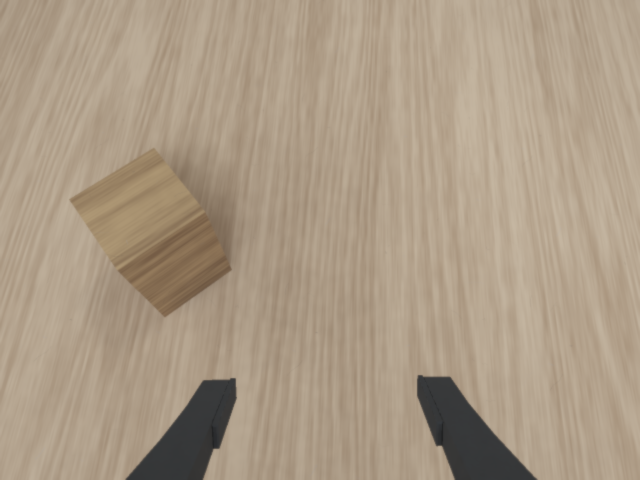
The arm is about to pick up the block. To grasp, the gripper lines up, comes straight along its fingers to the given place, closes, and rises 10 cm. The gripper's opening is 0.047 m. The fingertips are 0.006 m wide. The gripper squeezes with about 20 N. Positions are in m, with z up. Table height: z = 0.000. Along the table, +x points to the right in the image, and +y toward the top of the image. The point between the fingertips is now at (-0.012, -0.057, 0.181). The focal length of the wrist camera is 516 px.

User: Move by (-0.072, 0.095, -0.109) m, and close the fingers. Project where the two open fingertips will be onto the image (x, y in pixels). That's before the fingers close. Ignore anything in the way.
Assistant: (146, 236) and (235, 235)

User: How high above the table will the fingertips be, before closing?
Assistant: 0.072 m

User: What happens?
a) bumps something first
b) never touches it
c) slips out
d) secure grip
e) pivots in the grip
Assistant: a
